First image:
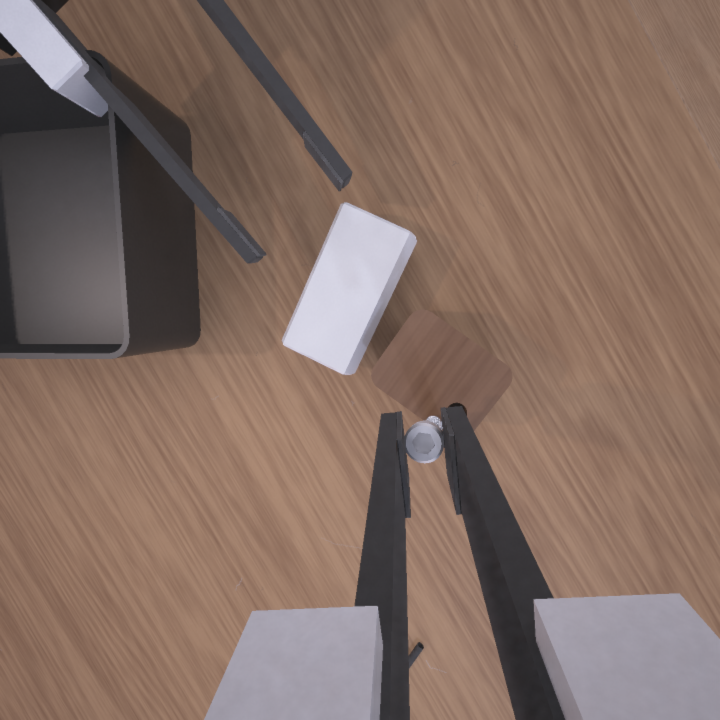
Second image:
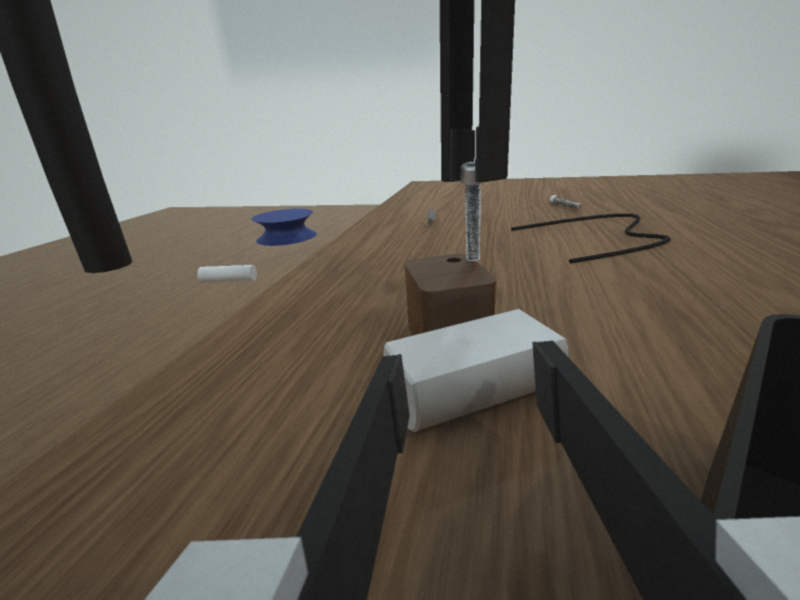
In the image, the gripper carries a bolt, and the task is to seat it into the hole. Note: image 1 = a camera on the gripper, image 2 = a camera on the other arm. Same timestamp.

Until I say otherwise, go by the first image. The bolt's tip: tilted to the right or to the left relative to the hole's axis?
Right
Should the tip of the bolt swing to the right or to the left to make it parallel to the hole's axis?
Left
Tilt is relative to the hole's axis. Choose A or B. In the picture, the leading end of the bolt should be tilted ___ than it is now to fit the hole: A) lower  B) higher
B
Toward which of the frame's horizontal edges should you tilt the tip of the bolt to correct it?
Toward the top edge
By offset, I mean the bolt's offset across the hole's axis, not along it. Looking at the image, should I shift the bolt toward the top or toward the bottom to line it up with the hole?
Shift it toward the top of the image.
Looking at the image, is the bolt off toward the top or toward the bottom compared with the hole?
It's off toward the bottom of the image.
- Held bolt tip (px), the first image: (433, 424)
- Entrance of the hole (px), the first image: (456, 412)
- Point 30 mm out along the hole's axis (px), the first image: (463, 432)
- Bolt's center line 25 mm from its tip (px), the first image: (429, 432)
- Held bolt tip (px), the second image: (473, 258)
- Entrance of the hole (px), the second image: (453, 260)
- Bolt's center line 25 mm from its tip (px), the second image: (472, 217)
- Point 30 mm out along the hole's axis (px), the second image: (453, 208)
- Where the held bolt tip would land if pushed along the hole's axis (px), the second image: (473, 260)
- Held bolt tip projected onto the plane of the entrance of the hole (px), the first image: (433, 424)
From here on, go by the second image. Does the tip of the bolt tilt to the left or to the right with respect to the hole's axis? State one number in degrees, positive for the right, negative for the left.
1
